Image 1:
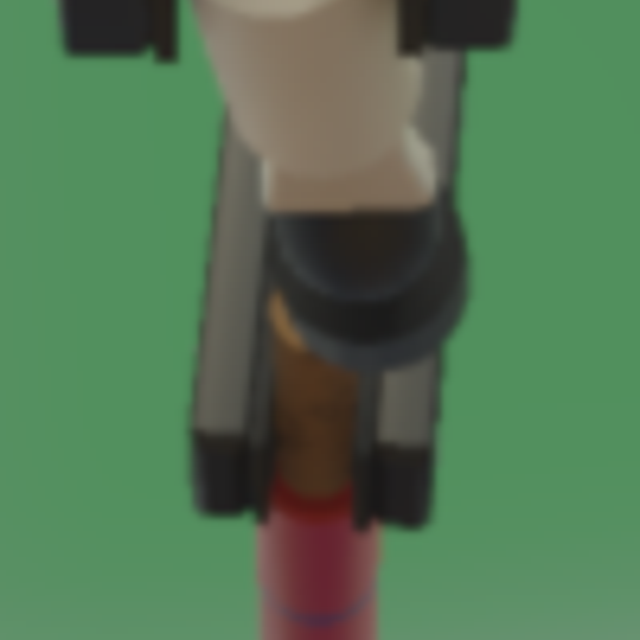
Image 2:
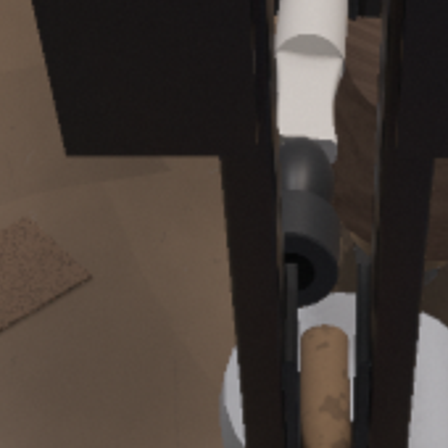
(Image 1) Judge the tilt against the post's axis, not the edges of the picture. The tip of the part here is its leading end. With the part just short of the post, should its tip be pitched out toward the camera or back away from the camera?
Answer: Out toward the camera

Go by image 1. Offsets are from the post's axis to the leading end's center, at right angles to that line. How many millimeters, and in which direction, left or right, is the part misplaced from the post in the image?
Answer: 4 mm, right

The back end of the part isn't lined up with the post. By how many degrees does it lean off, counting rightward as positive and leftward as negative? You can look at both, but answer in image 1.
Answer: -4°

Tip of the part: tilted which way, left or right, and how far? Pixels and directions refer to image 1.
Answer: 4° to the right

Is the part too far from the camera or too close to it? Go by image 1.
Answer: Too close to the camera, by 3 mm.

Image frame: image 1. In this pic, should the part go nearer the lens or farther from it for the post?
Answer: Farther

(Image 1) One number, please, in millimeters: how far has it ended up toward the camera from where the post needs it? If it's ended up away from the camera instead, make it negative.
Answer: +3 mm
